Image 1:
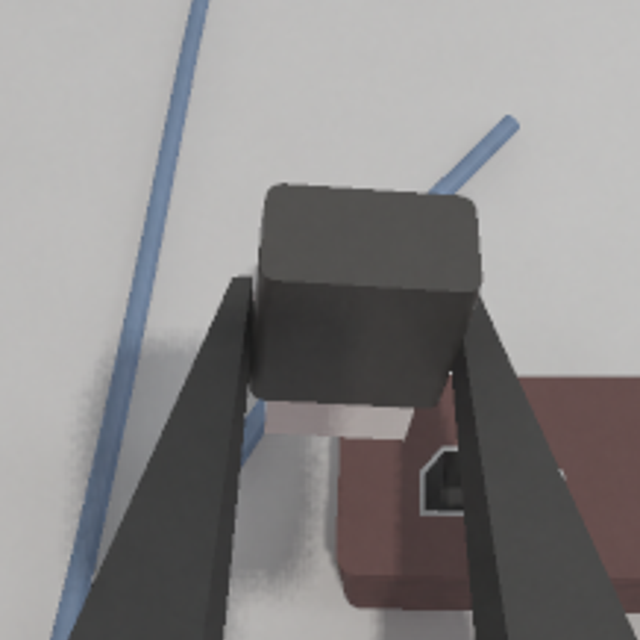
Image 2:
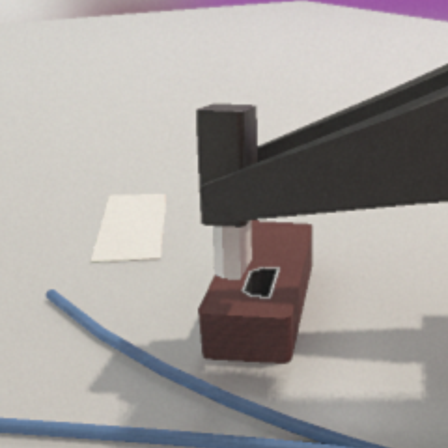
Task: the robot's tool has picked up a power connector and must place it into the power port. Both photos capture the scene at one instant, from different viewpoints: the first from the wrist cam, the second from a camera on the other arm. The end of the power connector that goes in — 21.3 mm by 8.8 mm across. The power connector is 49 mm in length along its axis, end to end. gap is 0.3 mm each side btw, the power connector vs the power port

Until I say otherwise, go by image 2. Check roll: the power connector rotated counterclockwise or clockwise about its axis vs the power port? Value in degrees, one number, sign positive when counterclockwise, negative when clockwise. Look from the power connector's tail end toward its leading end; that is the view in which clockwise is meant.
+1.1

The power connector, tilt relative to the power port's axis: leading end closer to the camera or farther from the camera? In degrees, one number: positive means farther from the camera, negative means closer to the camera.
-9.3

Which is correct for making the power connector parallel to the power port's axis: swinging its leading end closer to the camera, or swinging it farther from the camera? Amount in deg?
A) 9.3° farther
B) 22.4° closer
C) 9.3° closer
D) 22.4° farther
A

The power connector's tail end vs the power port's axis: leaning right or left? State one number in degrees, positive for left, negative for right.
-1.4

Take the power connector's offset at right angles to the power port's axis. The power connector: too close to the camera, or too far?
Too close

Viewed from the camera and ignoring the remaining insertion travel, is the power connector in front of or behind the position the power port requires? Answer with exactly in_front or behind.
in_front

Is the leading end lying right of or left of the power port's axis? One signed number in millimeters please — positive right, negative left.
-9
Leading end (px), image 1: (334, 408)
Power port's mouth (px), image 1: (492, 480)
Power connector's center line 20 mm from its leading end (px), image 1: (347, 348)
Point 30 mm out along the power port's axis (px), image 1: (499, 402)
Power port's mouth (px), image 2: (260, 281)
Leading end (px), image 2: (232, 268)
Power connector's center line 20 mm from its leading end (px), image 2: (231, 206)
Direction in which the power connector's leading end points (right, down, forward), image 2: [-0.04, 0.92, 0.39]
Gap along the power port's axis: 17 mm
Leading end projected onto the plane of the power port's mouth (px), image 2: (235, 314)
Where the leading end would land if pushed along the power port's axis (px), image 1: (342, 452)

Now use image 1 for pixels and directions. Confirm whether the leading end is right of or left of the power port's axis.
Left

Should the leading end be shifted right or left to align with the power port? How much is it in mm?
24 mm right
